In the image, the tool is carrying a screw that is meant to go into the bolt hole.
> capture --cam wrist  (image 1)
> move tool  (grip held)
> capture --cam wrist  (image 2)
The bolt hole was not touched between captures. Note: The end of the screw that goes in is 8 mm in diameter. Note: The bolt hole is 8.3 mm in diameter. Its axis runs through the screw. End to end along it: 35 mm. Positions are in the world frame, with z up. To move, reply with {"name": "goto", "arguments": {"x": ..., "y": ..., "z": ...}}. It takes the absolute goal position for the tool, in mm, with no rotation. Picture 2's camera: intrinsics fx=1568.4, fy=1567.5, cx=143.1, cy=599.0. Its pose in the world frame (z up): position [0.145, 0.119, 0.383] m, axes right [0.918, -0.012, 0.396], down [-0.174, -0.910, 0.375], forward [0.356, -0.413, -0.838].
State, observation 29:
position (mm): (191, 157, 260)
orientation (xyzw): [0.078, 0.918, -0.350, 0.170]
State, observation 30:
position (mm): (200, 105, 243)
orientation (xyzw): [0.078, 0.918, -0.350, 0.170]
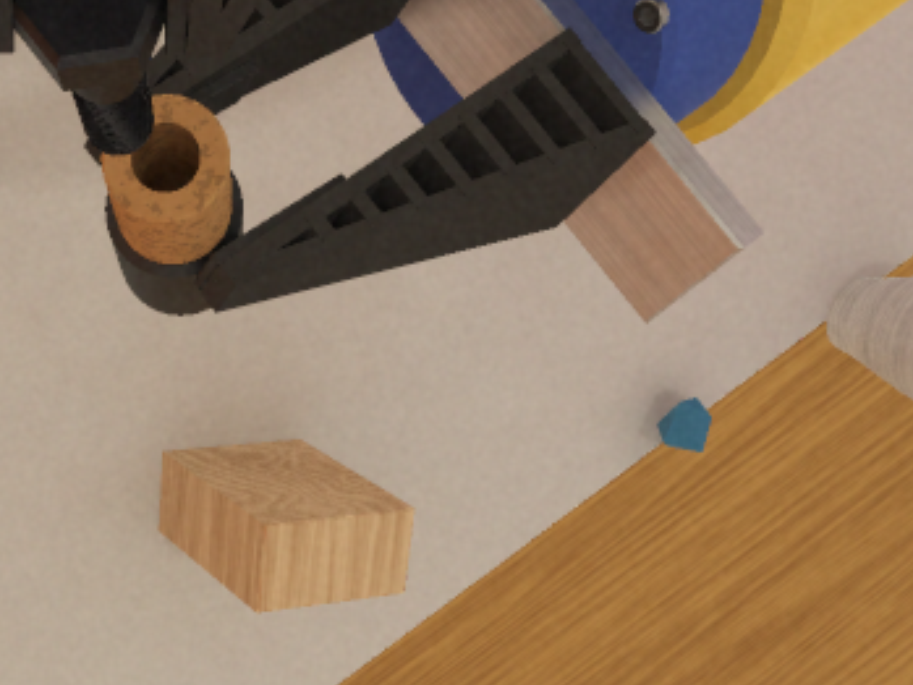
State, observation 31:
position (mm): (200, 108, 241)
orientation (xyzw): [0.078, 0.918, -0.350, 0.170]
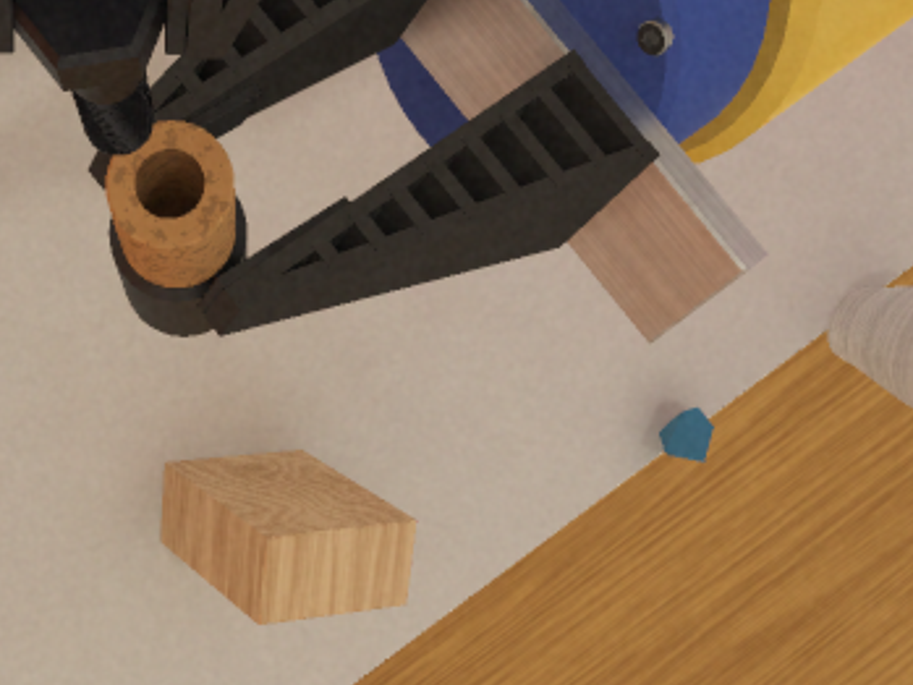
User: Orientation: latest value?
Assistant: [0.078, 0.918, -0.350, 0.170]
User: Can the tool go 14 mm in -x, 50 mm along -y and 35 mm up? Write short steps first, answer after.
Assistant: Now at (200, 108, 241)
Move by (-14, -50, 35)
x: 200 - 14 = 186
y: 108 - 50 = 58
z: 241 + 35 = 276
=> {"name": "goto", "arguments": {"x": 186, "y": 58, "z": 276}}
